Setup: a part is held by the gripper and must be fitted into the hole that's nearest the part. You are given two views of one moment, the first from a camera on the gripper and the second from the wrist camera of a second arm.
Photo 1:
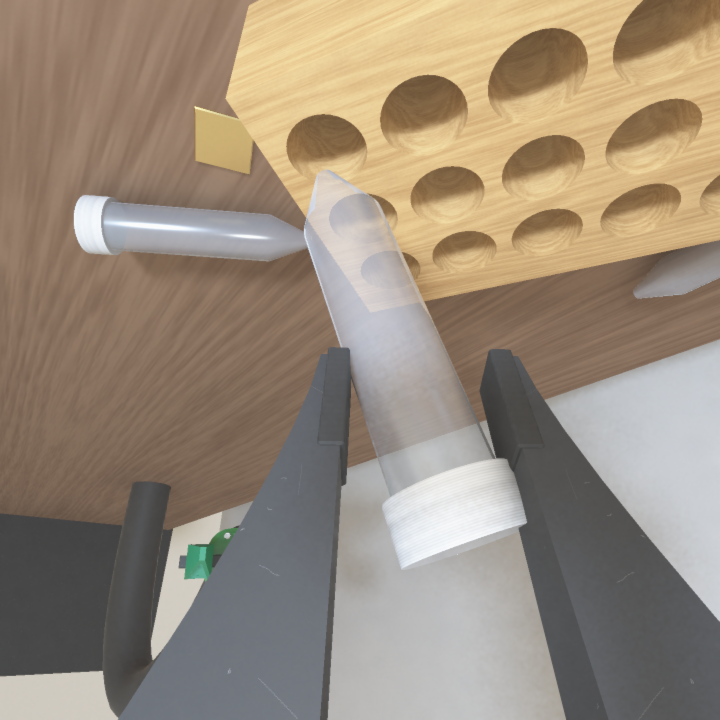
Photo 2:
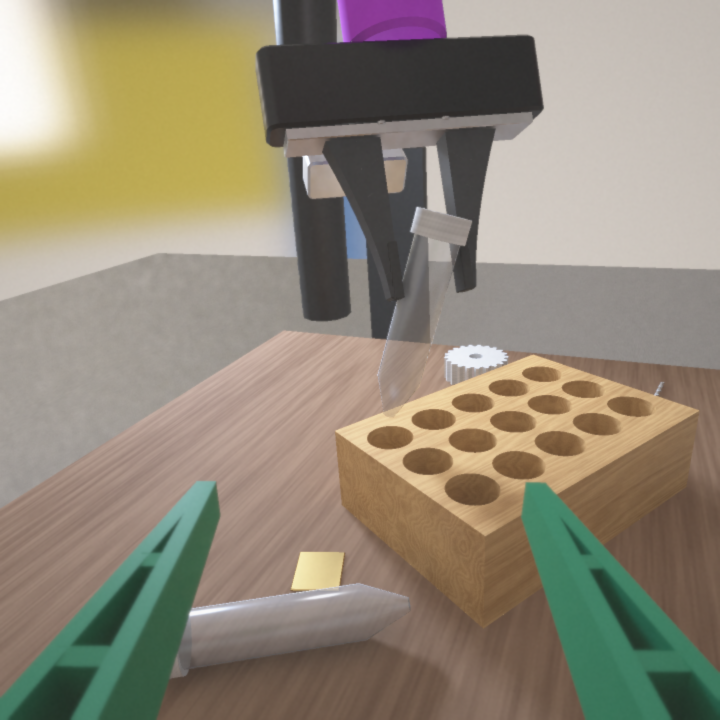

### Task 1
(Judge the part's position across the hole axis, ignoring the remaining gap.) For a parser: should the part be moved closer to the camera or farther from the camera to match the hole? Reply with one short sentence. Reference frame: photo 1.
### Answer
It should be moved farther from the camera.

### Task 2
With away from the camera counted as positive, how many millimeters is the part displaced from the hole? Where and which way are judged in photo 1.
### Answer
-1.1 mm

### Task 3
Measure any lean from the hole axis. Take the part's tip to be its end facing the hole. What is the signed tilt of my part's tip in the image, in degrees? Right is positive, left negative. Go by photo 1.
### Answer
-18°

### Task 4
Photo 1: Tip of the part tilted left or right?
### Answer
Left

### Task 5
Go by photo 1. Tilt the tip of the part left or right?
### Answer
Right

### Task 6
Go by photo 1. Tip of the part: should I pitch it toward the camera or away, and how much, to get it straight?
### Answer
Toward, 3°

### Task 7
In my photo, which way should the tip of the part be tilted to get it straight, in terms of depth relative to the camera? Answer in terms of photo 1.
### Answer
Toward the camera
